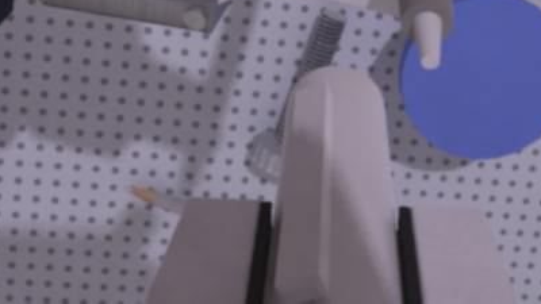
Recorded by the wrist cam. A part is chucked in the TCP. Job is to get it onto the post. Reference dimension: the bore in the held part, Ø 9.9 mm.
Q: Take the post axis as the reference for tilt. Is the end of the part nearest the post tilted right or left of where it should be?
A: left
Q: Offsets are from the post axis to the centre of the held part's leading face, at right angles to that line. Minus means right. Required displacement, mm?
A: -13.7 mm
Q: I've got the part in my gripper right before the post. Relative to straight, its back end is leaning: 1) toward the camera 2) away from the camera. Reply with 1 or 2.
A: 1
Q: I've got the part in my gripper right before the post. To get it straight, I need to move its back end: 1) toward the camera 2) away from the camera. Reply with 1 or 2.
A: 2
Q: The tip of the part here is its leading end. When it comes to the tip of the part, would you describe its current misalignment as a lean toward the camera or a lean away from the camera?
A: Away
